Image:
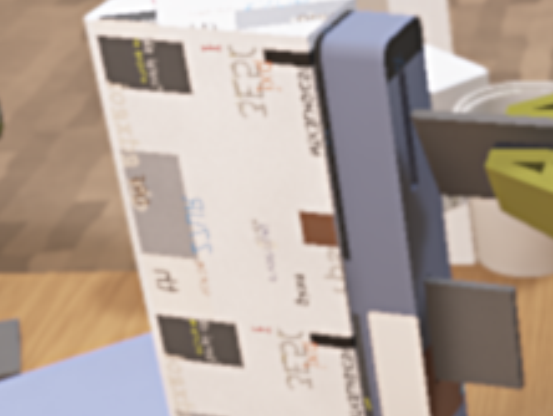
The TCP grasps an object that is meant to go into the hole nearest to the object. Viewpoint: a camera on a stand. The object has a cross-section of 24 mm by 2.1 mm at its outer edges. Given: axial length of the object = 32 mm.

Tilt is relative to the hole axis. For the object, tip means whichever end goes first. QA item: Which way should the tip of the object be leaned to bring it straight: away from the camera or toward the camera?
The tip should be leaned 1.9° away from the camera.

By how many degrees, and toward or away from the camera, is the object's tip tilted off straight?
1.9 degrees, toward the camera.

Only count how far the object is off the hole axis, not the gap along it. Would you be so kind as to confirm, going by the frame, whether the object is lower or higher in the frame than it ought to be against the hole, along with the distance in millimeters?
Lower, 4 mm

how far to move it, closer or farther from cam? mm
closer, 5 mm

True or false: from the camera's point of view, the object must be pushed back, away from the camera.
False

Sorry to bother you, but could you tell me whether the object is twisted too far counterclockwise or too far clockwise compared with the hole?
Counterclockwise

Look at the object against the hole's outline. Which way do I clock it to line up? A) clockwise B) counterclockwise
A
